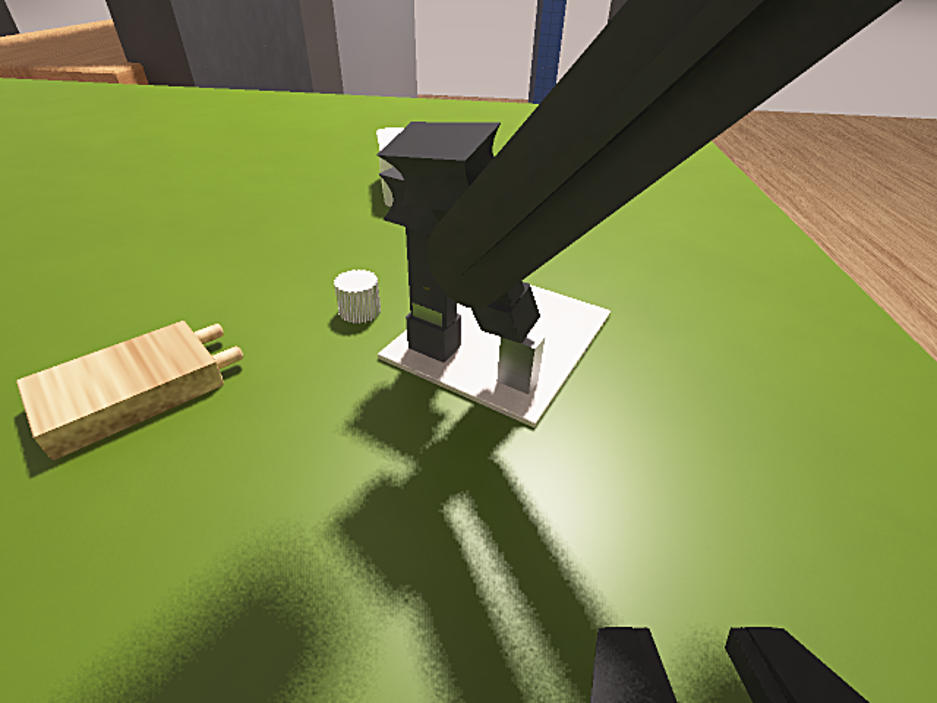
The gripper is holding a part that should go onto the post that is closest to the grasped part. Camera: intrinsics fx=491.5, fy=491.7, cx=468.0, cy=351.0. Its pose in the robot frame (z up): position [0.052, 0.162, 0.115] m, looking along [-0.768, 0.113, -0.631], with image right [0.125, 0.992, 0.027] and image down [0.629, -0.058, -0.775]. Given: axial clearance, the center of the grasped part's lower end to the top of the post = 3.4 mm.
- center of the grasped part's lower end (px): (510, 323)
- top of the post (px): (523, 335)
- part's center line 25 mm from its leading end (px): (486, 264)
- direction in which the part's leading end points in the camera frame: [0.33, 0.61, 0.72]
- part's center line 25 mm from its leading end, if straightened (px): (517, 250)
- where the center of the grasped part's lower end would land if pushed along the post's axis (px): (509, 332)

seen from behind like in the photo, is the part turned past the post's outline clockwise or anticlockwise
clockwise

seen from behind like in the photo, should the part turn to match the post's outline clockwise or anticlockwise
anticlockwise

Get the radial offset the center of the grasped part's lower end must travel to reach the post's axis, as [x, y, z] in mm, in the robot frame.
[2.1, 3.9, 0.0]

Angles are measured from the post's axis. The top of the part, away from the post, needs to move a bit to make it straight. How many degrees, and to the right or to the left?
19° to the right

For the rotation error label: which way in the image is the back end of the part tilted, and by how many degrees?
Left, 19°

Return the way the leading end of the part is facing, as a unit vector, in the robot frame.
[-0.13, 0.37, -0.92]

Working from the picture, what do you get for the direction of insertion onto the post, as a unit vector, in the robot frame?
[0.00, 0.00, -1.00]

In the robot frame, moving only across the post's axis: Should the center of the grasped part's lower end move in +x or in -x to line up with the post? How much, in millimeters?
+x, 2 mm

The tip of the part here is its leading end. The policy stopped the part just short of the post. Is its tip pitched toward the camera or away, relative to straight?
Its tip is pitched away from the camera.

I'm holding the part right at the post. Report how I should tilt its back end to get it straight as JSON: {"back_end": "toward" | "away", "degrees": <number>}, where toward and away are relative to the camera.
{"back_end": "away", "degrees": 13}

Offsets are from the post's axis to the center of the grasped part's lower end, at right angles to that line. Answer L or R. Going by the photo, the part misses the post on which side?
L

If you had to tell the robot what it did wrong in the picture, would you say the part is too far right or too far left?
I'd say it's too far left.

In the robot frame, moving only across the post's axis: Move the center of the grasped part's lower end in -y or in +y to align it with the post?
+y
